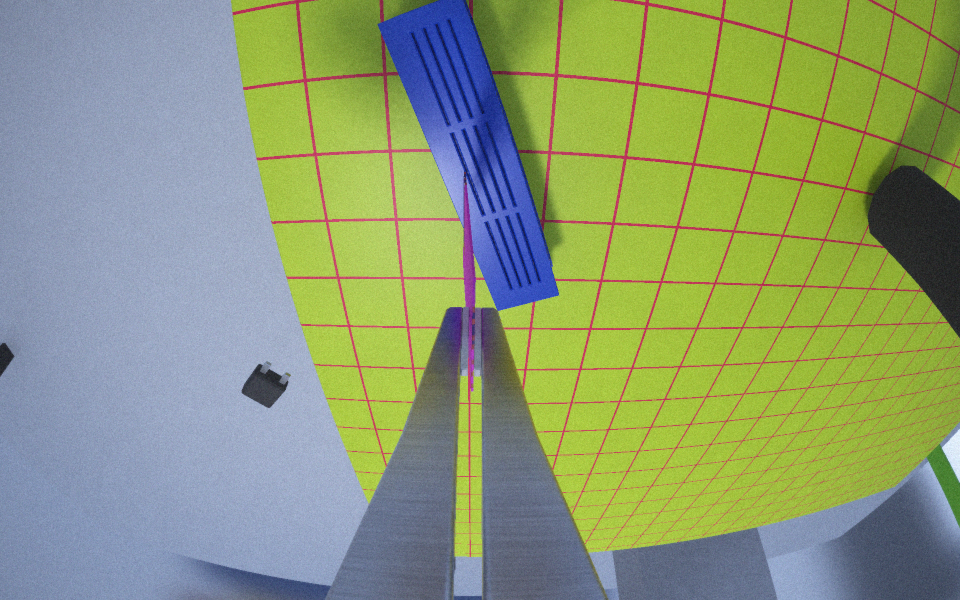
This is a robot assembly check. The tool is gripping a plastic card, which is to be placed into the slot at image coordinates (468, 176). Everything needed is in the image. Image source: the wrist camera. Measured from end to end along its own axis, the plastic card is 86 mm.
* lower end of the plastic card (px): (464, 221)
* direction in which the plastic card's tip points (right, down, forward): [-0.06, -0.62, 0.78]
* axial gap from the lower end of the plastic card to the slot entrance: 41 mm
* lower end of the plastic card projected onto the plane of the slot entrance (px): (466, 186)

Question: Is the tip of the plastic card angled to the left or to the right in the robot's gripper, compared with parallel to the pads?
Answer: left

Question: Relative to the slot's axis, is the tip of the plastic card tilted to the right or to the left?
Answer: left

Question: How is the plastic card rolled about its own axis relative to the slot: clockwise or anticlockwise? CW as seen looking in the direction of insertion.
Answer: clockwise

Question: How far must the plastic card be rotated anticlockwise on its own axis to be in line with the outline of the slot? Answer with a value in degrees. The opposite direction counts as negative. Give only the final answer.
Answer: 20

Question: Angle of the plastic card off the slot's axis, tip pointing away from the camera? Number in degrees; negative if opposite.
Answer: 1

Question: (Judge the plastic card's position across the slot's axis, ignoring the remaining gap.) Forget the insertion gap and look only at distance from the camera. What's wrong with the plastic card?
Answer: Too far from the camera.

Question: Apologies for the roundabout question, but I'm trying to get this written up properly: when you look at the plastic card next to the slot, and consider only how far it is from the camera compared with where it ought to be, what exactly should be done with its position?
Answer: Move it closer to the camera
